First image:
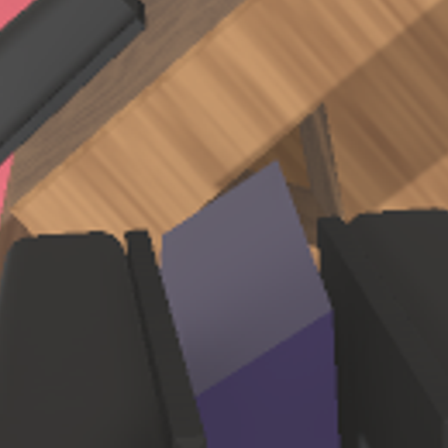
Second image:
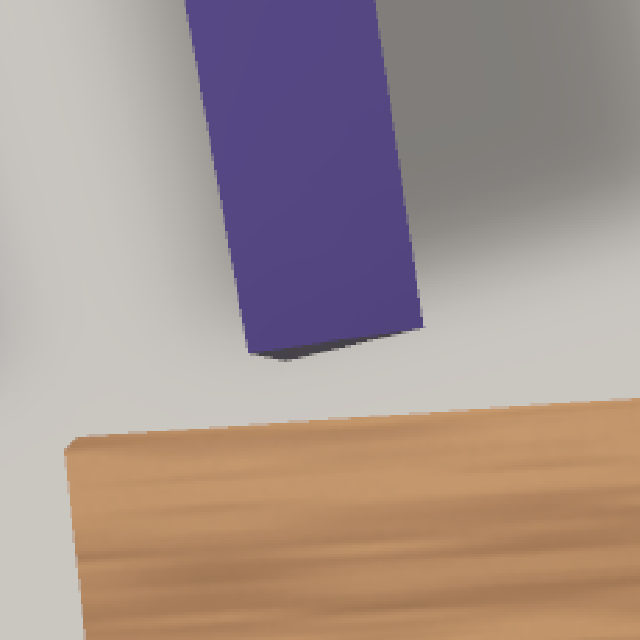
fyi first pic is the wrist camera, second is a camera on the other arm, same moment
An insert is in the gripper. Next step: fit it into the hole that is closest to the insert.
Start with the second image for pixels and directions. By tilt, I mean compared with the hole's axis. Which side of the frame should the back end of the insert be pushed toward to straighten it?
Right
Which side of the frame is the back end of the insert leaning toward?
Left
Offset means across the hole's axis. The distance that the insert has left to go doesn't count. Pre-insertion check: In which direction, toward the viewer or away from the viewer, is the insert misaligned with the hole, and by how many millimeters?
Toward the viewer, 6 mm
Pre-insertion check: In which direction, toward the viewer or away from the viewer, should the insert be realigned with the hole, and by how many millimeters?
Away from the viewer, 6 mm
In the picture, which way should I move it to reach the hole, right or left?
right
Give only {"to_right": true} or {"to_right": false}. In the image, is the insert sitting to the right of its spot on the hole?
{"to_right": false}
